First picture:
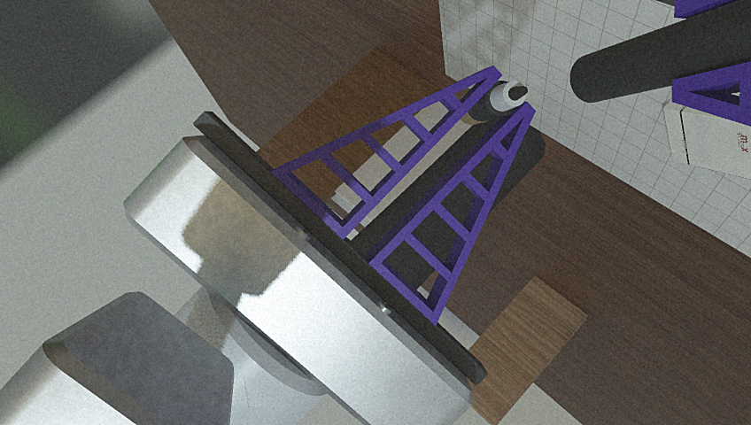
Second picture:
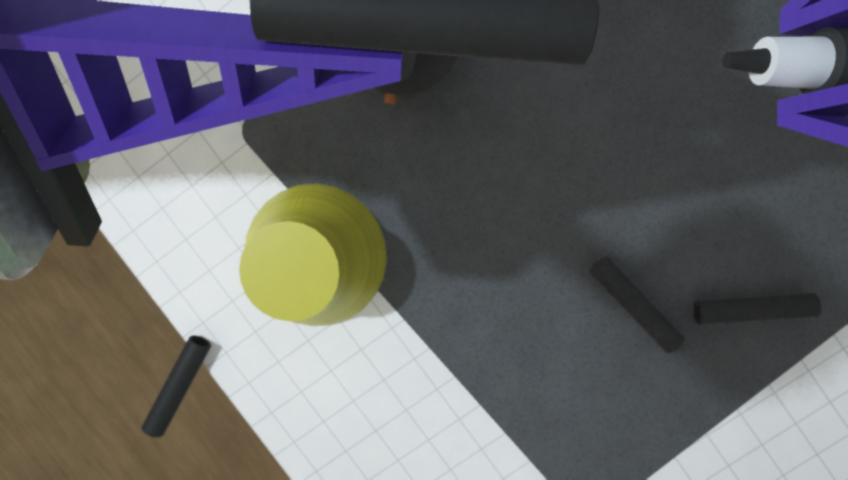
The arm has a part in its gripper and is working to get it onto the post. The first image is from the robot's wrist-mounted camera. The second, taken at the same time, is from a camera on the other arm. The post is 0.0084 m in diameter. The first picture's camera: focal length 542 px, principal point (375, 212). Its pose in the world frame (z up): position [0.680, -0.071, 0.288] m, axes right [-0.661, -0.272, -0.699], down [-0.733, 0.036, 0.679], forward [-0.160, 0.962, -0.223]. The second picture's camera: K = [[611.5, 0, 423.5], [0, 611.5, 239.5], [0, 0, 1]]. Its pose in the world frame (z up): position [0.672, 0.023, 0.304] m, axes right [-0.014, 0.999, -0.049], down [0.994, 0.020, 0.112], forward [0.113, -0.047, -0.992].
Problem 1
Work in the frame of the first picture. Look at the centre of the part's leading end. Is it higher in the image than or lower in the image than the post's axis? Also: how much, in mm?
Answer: Lower, 2.7 mm

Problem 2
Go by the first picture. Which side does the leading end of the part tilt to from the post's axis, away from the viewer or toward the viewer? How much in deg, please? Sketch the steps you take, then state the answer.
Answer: Leading end at (589, 78)
30 mm back along its center line: (686, 51)
If it were straight, that would be at (673, 52)
The difference has a component of 13.3 px away from the viewer
At about 4.58 px/mm, that's 13.3 / 4.58 = 2.9 mm
Its tail end leans asin(2.9 / 30) = 6° that way, so its leading end points toward the viewer
=> Toward, 6°

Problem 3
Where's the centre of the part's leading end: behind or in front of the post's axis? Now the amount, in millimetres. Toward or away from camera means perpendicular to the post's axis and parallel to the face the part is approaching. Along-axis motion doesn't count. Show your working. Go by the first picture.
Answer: The first picture: leading end at (589, 78), post at (523, 90)
The second picture: leading end at (587, 28), post at (726, 59)
Let g be the gap along the axis, d the offset away from the first picture's camera, and s the offset downward in the first picture
s ≈ 2.7 mm
In the first picture it looks 16.0 mm out along the axis: 0.44 g + 0.9 d - 0.02 s = 16.0
In the second picture it looks 21.9 mm out along the axis: 0.86 g + 0.5 d - 0.11 s = 21.9
Solving: g = 21.6 mm, d = 7.3 mm
=> Behind, 7.3 mm
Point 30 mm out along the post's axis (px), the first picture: (578, 70)
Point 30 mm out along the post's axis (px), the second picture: (548, 53)
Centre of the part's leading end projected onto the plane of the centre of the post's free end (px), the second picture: (709, 33)
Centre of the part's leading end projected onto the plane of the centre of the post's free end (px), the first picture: (548, 91)
